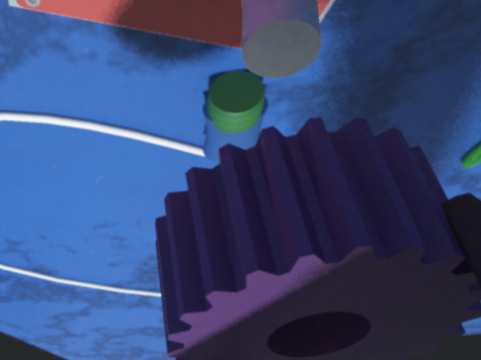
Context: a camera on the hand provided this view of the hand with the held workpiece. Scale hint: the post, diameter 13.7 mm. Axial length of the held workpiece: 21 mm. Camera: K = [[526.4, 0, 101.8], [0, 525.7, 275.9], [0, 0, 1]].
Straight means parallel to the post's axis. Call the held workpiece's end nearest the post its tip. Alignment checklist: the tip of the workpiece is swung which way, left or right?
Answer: left
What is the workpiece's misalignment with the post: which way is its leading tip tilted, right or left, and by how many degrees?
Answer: Left, 10 degrees
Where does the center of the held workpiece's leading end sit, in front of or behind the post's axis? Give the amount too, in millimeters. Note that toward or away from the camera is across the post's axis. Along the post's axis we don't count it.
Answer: Behind, 2.0 mm
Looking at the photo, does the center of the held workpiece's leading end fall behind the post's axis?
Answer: Yes
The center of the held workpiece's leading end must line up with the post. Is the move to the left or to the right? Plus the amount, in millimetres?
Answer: Right, 0.7 mm
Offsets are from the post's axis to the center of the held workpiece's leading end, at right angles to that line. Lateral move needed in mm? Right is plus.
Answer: 0.7 mm
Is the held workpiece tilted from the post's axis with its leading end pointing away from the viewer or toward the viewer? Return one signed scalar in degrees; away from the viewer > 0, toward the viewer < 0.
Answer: 9
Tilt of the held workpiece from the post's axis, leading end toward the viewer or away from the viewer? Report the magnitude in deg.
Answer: Away, 9°
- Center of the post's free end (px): (280, 50)
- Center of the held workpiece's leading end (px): (284, 221)
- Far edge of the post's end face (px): (282, 77)
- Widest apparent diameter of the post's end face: 80 px
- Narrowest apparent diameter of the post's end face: 55 px
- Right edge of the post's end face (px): (321, 43)
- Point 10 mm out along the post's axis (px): (283, 93)
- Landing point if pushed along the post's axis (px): (277, 59)
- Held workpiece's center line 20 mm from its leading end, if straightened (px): (290, 340)
